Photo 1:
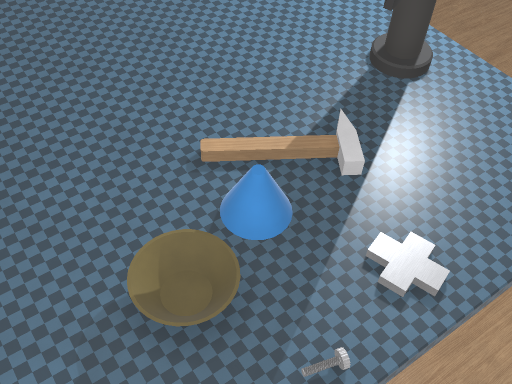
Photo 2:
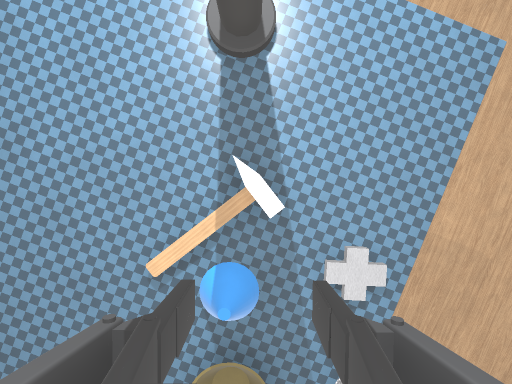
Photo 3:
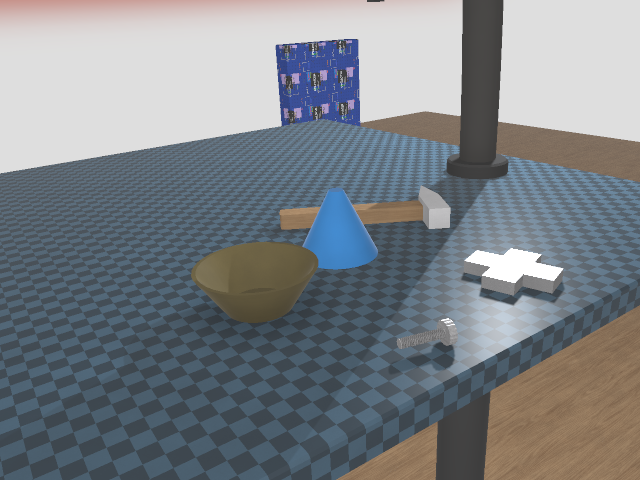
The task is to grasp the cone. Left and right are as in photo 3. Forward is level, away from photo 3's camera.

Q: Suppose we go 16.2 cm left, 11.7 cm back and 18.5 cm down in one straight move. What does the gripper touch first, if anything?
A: Nothing
